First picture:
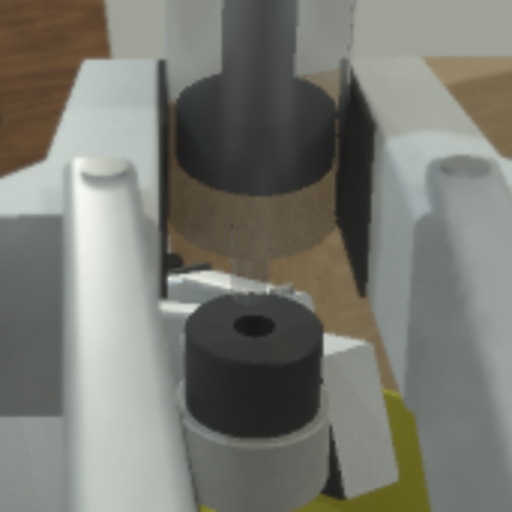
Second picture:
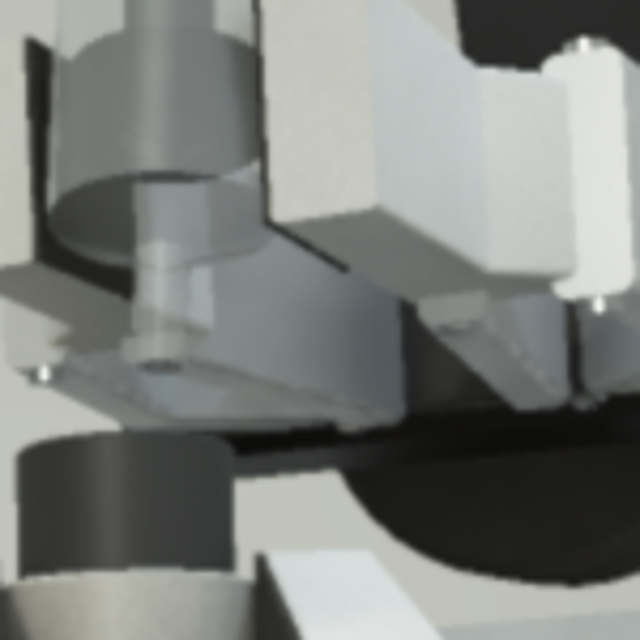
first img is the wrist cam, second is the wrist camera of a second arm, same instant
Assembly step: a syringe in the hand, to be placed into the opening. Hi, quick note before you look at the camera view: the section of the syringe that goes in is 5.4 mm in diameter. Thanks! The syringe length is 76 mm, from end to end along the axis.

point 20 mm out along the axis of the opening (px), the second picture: (117, 225)
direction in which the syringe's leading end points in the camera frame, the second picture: [-0.04, 0.98, -0.21]
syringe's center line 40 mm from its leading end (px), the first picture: (259, 23)
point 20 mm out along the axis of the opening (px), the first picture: (257, 195)

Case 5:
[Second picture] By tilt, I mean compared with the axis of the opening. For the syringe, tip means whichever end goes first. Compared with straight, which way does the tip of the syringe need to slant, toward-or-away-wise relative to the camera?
Away from the camera

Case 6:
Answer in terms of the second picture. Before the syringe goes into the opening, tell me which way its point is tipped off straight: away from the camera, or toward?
Toward
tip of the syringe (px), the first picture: (249, 295)
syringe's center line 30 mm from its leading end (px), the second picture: (168, 63)
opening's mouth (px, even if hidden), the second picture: (123, 449)

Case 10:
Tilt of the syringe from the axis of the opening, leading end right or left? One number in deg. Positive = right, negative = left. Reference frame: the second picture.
-3

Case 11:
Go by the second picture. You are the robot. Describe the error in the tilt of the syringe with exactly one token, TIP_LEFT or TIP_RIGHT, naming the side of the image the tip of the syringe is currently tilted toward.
TIP_LEFT
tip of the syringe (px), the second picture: (160, 366)
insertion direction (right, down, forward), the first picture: [0.00, 0.92, 0.39]
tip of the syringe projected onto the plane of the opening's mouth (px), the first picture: (247, 349)
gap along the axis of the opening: 8.4 mm
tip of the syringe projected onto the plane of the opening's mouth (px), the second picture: (162, 458)

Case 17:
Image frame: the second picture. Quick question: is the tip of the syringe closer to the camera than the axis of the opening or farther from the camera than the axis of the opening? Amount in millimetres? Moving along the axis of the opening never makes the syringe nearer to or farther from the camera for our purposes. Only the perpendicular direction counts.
farther, 5.1 mm
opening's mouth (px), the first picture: (254, 325)
